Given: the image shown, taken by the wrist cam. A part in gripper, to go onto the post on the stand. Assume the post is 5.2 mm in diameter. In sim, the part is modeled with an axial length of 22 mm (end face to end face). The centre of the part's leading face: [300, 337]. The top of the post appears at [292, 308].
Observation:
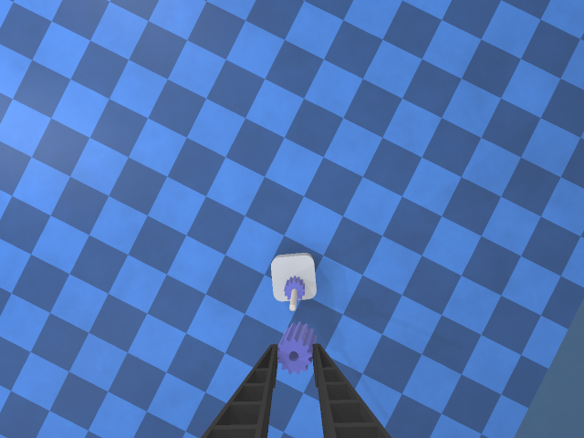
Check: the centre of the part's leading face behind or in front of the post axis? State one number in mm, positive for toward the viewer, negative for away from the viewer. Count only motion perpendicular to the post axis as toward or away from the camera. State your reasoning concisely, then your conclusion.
Leading end at [300, 337], post at [292, 308]
Gap along the axis ≈ 38.3 mm
Pushed straight on, it lands at [300, 314]
Its miss has a component of 5.8 px away from the viewer
Scale that way ≈ 1.3 px/mm
Offset = 5.8 / 1.3 = 4.5 mm
Answer: -4.5
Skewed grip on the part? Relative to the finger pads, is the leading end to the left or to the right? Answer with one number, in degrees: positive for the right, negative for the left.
10
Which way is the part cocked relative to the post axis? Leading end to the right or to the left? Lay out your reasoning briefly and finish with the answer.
Leading end at [300, 337]
20 mm back along its center line: [294, 354]
If it were straight, that would be at [300, 354]
The difference has a component of 5.5 px to the left
At about 1.82 px/mm, that's 5.5 / 1.82 = 3.0 mm
Its rear end leans asin(3.0 / 20) = 9° that way, so its leading end points to the right
Answer: Right
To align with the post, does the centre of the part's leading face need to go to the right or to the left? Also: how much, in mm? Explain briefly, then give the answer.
Leading end at [300, 337], post at [292, 308]
Gap along the axis ≈ 38.3 mm
Pushed straight on, it lands at [300, 314]
Its miss has a component of 8.3 px to the right
Scale that way ≈ 1.3 px/mm
Offset = 8.3 / 1.3 = 6.4 mm
Answer: 6.4 mm left
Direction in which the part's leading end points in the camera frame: [0.16, 0.01, 0.99]
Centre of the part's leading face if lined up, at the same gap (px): [290, 329]
